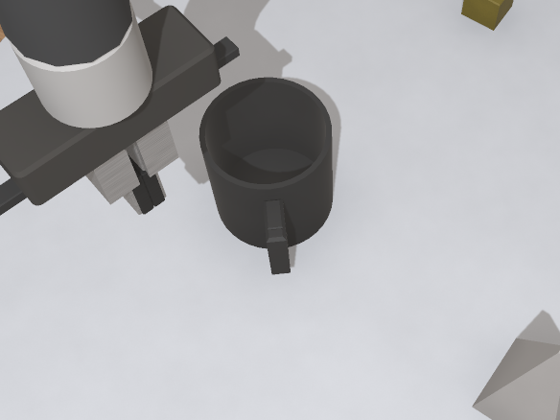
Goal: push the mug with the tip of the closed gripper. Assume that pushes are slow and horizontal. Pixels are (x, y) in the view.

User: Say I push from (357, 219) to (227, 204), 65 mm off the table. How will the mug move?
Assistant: It slides, and turns clockwise by about 30° (seen from above).
